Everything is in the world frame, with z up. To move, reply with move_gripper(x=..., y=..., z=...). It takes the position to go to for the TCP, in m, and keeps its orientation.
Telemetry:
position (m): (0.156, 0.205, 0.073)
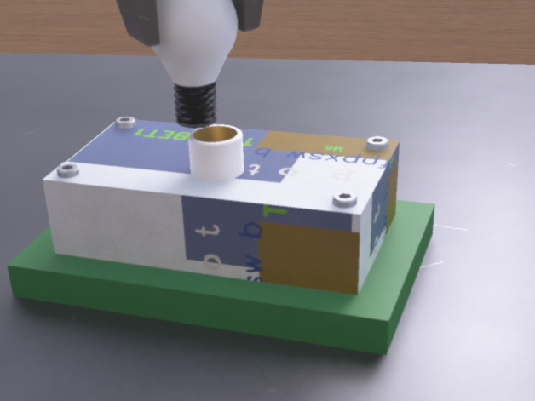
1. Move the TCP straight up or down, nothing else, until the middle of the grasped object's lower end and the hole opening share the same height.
move_gripper(x=0.156, y=0.205, z=0.070)
